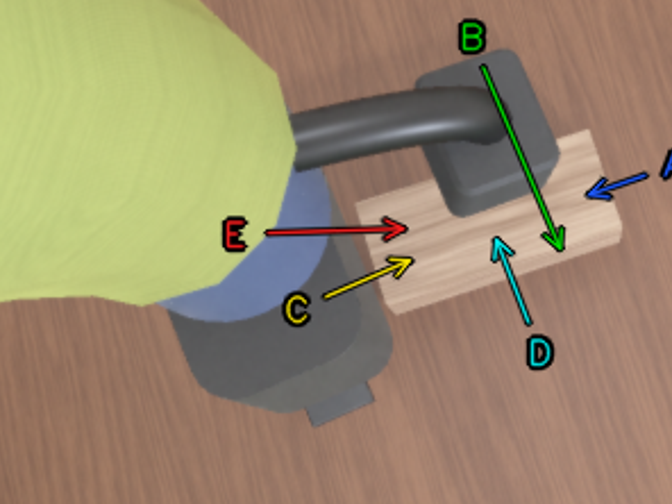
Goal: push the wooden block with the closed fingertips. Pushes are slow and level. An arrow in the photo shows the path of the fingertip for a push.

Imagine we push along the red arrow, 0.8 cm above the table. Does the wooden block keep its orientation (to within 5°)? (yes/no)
yes
